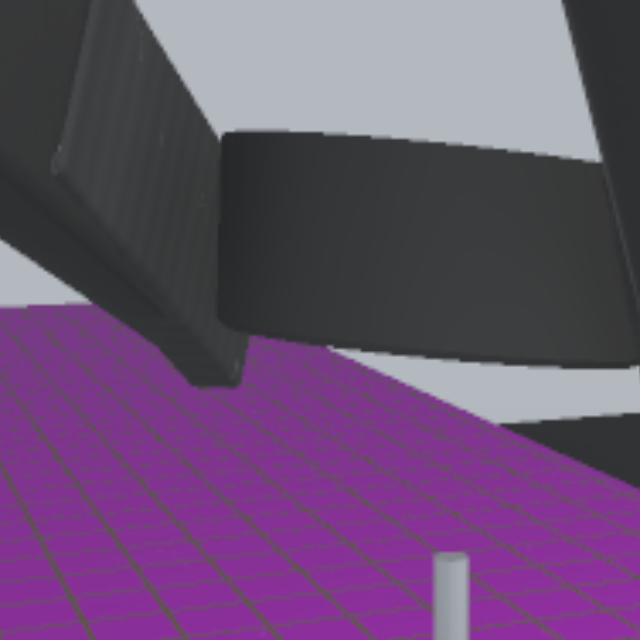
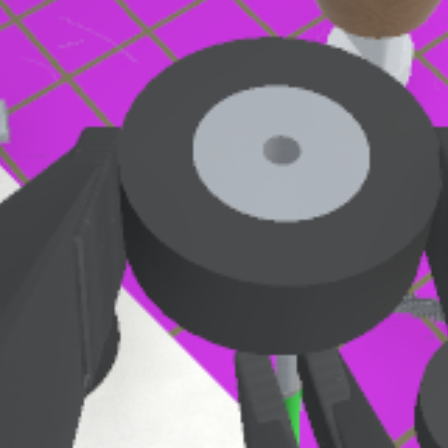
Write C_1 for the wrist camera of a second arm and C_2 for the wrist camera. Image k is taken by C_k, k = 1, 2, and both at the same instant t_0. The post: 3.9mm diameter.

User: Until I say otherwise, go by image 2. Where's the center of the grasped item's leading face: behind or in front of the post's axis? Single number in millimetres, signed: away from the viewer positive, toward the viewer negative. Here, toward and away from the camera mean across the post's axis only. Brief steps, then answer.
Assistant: Image 2: bottom at [273, 228], post at [286, 301]
Image 1: bottom at [432, 343], post at [450, 556]
Let g be the gap along the axis, d the offset away from image 2's camera, and s the offset to the right in image 2
s ≈ -2.1 mm
In image 2 it looks 10.9 mm out along the axis: 0.47 g + 0.89 d + 0.01 s = 10.9
In image 1 it looks 22.3 mm out along the axis: 0.96 g + 0.27 d - 0.08 s = 22.3
Solving: g = 23.0 mm, d = 0.1 mm
Answer: 0.1

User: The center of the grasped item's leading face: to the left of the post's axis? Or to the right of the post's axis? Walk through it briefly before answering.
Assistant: Bottom at [273, 228], post at [286, 301]
Gap along the axis ≈ 23.0 mm
Pushed straight on, it lands at [274, 299]
Its miss has a component of 12.3 px to the left
Scale that way ≈ 5.93 px/mm
Offset = 12.3 / 5.93 = 2.1 mm
Answer: left

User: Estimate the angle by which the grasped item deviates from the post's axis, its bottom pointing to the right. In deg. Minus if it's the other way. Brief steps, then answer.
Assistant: Bottom at [273, 228]
10 mm back along its center line: [278, 186]
If it were straight, that would be at [273, 191]
The difference has a component of 4.5 px to the right
At about 6.93 px/mm, that's 4.5 / 6.93 = 0.6 mm
Its top leans asin(0.6 / 10) = 3° that way, so its bottom points to the left
Answer: -3
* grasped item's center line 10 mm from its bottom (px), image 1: [440, 242]
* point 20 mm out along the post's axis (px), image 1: [450, 374]
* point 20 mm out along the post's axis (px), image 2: [287, 239]
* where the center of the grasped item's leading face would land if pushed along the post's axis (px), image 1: [433, 554]

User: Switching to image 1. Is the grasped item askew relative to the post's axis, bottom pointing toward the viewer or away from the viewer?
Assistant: toward
